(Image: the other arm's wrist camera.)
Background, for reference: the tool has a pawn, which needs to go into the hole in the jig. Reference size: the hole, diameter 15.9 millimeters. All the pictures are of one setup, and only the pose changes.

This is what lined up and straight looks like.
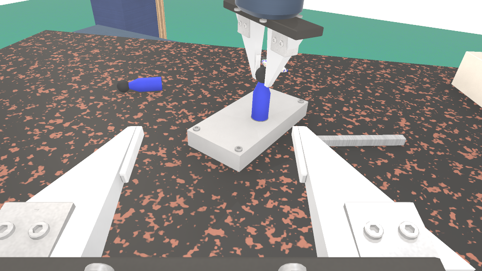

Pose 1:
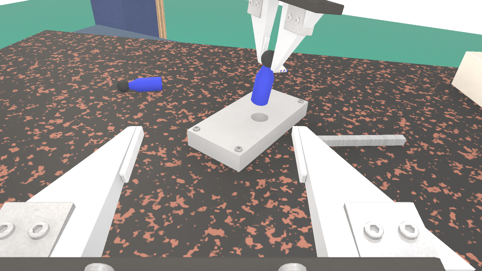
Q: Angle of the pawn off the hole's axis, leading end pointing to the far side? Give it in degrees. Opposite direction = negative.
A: 6.6
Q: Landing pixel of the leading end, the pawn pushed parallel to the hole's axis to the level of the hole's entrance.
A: [257, 117]
